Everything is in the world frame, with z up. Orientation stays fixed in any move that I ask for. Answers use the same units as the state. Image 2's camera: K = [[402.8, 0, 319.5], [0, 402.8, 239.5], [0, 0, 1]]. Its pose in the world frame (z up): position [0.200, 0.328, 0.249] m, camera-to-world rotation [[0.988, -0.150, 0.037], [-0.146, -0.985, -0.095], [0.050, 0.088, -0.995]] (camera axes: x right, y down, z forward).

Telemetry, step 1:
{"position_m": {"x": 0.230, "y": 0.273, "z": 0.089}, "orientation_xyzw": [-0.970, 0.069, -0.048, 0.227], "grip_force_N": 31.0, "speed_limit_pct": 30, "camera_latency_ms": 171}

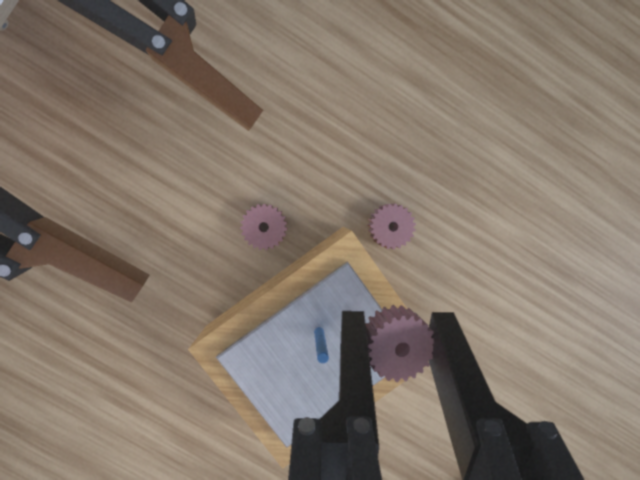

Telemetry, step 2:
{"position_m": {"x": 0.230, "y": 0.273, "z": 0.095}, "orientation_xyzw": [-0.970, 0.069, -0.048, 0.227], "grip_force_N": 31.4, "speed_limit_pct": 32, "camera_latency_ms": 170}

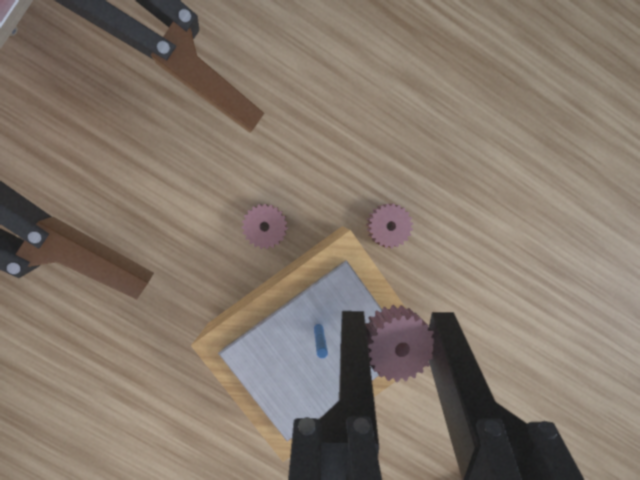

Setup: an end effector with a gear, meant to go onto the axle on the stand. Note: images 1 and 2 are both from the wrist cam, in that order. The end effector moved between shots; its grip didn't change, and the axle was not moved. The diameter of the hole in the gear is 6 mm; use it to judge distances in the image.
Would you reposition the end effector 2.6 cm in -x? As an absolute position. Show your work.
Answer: Now at {"x": 0.230, "y": 0.273, "z": 0.095}
Move by {"x": -0.026, "y": 0.000, "z": 0.000}
x: 0.230 - 0.026 = 0.204
y: 0.273 + 0.000 = 0.273
z: 0.095 + 0.000 = 0.095
Answer: {"x": 0.204, "y": 0.273, "z": 0.095}
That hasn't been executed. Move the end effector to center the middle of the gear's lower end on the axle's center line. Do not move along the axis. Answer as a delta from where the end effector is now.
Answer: {"x": -0.029, "y": -0.007, "z": 0.000}
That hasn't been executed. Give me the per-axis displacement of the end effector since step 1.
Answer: {"x": 0.000, "y": 0.000, "z": 0.006}
